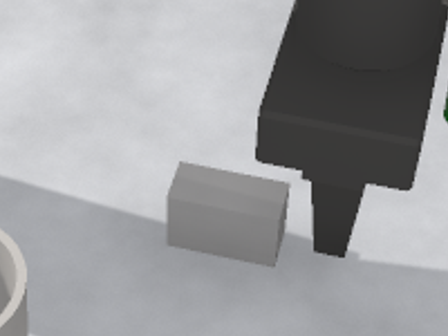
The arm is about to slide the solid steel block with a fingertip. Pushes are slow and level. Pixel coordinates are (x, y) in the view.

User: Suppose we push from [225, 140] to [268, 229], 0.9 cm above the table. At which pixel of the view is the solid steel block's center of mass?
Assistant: [227, 214]

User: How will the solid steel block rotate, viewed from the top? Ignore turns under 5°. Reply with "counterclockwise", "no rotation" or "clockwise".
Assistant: clockwise
